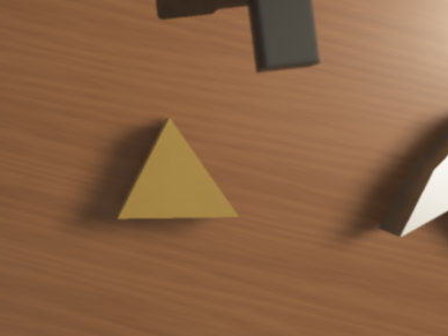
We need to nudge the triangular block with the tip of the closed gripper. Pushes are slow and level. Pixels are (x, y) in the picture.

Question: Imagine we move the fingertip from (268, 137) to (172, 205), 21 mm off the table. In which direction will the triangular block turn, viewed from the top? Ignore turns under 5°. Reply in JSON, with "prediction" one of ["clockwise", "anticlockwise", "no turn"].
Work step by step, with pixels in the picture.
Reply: In the picture, it goes mostly left.
The center of mass is at (173, 182).
The push's line passes below the center of mass.
Pushing left, below the center of mass, turns it clockwise.
Answer: {"prediction": "clockwise"}
